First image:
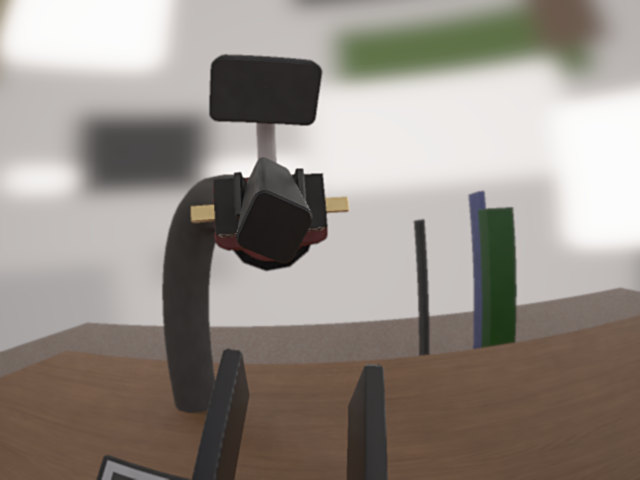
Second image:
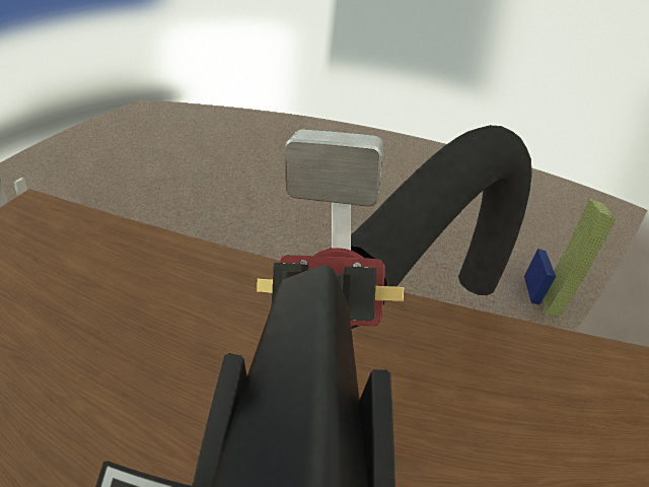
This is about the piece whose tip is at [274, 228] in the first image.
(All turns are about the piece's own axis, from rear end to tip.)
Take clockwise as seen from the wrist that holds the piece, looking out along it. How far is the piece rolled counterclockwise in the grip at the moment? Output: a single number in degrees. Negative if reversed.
28.3
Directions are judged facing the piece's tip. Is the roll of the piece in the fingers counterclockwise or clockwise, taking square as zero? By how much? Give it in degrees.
28.3 deg clockwise
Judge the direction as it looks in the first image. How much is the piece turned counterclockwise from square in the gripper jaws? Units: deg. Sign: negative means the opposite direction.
-28.3
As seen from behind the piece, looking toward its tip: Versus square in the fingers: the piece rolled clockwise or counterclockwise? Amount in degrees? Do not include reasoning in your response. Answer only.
28.3 deg counterclockwise
